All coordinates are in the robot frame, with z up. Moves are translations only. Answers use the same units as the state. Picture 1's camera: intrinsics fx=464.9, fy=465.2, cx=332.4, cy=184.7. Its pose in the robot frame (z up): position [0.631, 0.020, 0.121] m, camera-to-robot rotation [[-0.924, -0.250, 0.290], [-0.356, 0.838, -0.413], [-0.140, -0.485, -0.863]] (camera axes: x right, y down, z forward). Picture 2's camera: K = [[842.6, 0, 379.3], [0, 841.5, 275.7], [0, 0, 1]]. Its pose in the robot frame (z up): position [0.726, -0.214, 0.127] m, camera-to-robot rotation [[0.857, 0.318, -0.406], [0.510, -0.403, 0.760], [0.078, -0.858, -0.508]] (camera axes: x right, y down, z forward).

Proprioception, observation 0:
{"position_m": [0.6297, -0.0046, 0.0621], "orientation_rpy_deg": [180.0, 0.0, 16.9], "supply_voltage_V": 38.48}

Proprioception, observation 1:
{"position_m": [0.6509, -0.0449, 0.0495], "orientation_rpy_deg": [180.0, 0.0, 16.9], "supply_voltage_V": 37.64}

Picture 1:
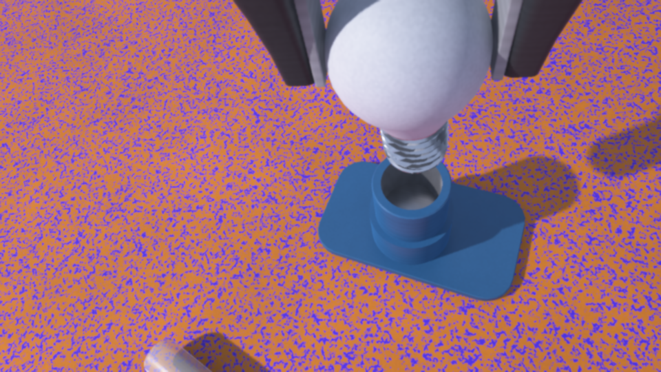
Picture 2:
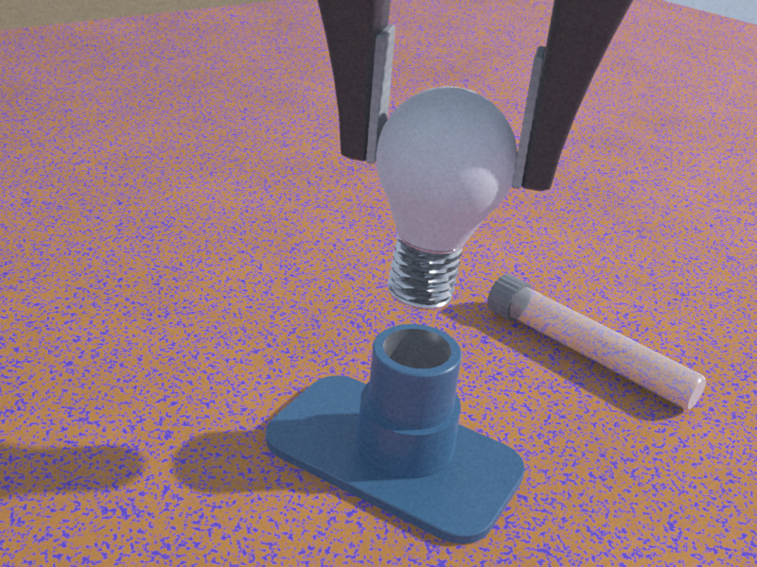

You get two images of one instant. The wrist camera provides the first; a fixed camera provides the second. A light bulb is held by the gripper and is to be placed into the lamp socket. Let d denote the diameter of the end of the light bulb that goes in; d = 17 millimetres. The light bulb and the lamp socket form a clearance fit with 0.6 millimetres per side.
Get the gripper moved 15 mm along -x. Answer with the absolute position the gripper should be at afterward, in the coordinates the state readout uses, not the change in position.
[0.6359, -0.0449, 0.0495]
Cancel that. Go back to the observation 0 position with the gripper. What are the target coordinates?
[0.6297, -0.0046, 0.0621]
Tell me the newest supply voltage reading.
37.64 V
